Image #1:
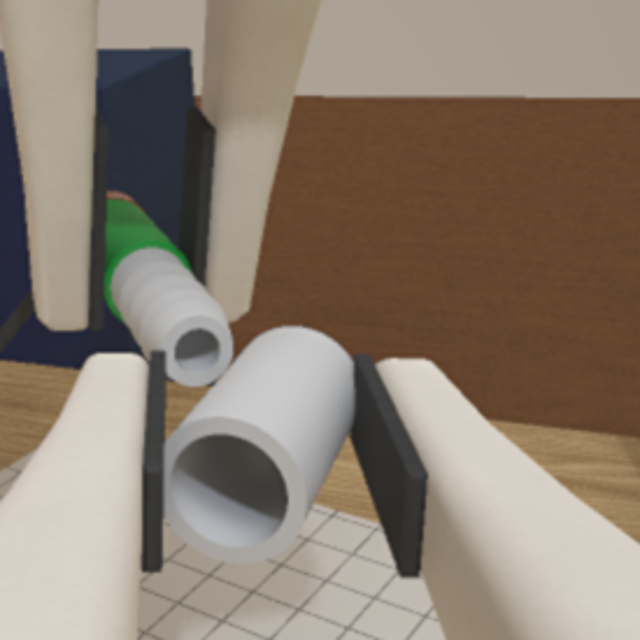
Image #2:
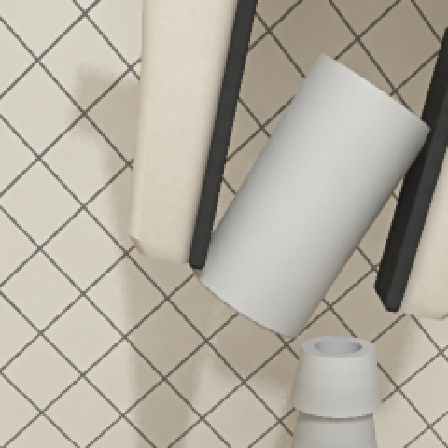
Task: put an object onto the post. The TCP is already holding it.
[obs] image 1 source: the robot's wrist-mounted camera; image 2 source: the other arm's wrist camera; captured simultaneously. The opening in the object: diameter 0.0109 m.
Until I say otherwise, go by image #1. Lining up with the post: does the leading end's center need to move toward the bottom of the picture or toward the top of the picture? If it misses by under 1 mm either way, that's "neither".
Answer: Up

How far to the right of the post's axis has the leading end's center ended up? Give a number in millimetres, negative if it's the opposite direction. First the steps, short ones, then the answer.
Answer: Leading end at [298, 387], post at [197, 351]
Gap along the axis ≈ 4.0 mm
Pushed straight on, it lands at [286, 374]
Its miss has a component of 90.1 px right
Scale that way ≈ 8.7 px/mm
Offset = 90.1 / 8.7 = 10.4 mm
Answer: 10.4

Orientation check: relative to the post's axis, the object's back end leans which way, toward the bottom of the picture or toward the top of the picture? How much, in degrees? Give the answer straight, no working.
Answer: Down, 1 degree

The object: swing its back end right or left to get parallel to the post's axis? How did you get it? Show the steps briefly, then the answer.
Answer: Leading end at [298, 387]
20 mm back along its center line: [246, 464]
If it were straight, that would be at [367, 463]
The difference has a component of 109.9 px left
At about 10.34 px/mm, that's 109.9 / 10.34 = 10.6 mm
Its back end leans asin(10.6 / 20) = 32° that way, so its leading end points right
Answer: Right

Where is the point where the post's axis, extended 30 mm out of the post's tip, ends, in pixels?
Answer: [280, 464]

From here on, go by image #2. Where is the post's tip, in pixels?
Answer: [338, 346]

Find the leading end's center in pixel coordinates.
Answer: [244, 303]

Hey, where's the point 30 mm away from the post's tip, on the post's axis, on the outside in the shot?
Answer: [350, 48]

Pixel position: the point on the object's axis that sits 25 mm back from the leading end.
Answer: [372, 99]

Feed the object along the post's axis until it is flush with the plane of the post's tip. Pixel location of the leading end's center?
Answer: [245, 337]
